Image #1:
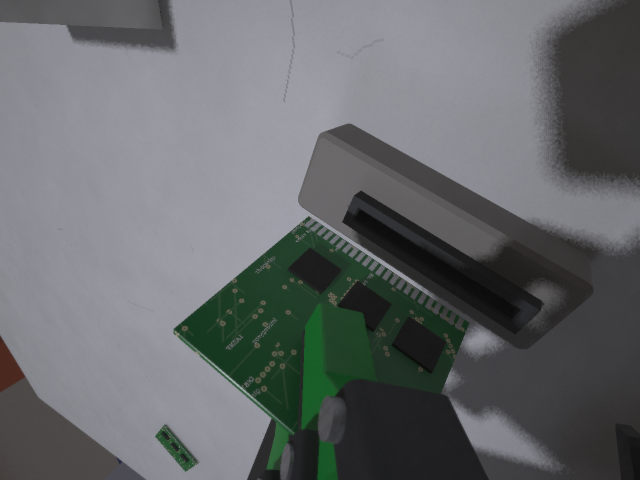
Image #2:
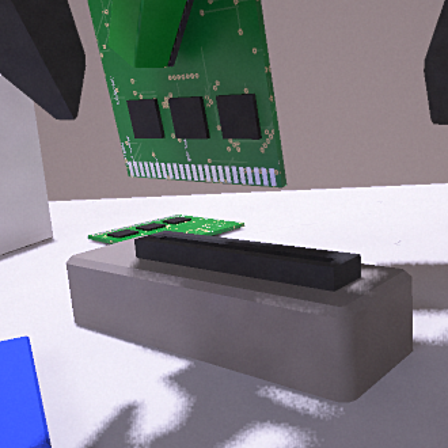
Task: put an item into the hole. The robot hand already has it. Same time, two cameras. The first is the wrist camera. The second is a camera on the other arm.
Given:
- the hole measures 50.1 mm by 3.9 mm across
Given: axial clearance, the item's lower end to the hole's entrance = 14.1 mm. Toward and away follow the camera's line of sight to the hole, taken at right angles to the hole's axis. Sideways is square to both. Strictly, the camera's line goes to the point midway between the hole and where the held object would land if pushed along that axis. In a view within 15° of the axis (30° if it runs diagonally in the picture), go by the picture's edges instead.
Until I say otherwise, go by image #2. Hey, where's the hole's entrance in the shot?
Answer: (235, 245)
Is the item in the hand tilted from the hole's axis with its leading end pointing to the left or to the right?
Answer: right
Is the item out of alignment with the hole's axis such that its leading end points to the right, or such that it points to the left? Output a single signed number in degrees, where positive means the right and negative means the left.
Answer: 5.3
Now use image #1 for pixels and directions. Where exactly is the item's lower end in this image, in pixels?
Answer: (383, 267)
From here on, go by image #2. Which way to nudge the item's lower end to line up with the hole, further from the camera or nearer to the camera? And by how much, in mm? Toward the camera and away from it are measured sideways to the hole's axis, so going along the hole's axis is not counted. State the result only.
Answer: 6.1 mm nearer
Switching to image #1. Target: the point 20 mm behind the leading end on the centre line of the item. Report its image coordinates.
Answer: (343, 319)
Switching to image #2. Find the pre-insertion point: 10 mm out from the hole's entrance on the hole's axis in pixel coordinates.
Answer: (232, 200)
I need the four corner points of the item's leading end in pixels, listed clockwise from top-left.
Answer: (129, 177), (134, 175), (285, 185), (280, 188)
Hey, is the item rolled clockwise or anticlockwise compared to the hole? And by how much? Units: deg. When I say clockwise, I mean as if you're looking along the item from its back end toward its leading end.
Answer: 0.9° clockwise
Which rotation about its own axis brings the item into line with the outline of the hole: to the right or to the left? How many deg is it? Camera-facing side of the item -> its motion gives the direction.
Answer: 0.9° right
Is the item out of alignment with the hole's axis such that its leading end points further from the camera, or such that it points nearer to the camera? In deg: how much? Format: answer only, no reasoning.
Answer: 6.8° further
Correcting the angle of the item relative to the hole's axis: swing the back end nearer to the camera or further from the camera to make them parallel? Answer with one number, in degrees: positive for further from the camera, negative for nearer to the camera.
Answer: 6.8
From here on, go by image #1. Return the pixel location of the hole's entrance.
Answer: (431, 261)
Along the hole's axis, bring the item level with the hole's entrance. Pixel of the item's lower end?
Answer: (402, 244)
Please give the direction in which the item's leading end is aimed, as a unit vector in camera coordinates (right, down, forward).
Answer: [0.55, -0.52, 0.66]
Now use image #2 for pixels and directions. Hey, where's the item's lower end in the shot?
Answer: (199, 180)
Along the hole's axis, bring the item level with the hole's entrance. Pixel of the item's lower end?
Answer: (204, 242)
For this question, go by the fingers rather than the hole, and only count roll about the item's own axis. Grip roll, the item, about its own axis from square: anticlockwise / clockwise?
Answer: anticlockwise
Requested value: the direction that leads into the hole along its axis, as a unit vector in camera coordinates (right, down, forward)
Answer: [0.06, 0.97, 0.22]
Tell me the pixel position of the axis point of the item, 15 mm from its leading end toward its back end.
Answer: (186, 113)
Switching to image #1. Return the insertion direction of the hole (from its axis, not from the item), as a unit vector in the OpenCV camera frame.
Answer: [0.52, -0.40, 0.75]
